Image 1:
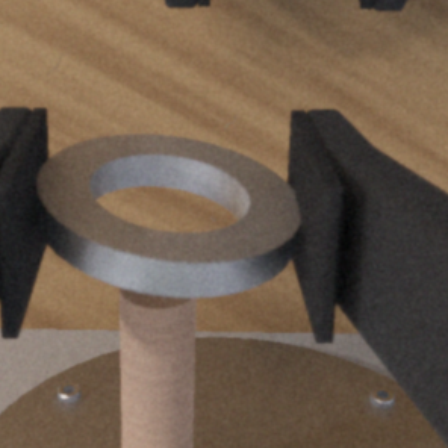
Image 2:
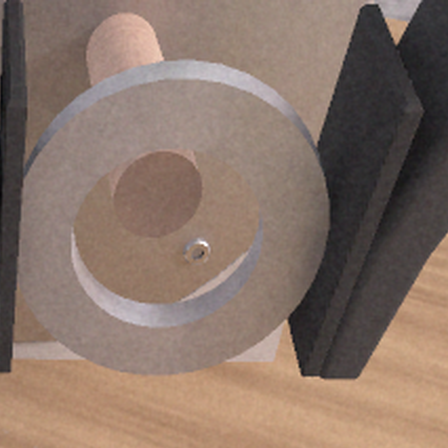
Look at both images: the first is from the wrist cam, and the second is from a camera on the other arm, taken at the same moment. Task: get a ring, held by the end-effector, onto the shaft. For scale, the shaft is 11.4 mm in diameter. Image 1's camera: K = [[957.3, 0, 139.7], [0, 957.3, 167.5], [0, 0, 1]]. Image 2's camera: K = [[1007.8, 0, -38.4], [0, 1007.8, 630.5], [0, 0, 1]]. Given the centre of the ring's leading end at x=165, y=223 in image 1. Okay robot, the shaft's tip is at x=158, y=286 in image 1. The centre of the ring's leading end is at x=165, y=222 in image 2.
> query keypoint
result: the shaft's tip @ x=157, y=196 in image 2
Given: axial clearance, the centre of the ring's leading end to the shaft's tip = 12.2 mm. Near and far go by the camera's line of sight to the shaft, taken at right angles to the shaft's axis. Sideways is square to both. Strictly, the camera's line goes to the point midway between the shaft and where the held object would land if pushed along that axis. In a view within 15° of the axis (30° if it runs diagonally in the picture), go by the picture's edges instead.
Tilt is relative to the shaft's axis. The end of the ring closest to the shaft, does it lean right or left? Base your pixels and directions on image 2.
It leans right.

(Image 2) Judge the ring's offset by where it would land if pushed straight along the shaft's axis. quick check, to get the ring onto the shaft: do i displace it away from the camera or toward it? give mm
away from the camera, 2.8 mm

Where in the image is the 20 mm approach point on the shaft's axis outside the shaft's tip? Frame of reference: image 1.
x=158, y=165

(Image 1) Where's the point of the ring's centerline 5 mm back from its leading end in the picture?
x=169, y=192

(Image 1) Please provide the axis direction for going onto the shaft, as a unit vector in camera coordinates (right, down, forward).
[0.00, 0.89, 0.45]

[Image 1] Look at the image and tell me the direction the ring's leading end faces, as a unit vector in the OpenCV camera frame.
[-0.11, 0.89, 0.45]

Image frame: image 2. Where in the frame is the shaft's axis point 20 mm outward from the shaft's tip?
x=178, y=276

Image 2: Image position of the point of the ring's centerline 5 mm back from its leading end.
x=165, y=243

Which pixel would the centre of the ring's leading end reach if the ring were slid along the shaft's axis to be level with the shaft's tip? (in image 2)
x=153, y=175

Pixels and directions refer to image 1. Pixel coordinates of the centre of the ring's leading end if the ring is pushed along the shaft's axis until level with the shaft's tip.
x=164, y=296

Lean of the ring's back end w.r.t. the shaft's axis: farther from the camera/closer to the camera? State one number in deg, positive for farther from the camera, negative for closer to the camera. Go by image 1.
0
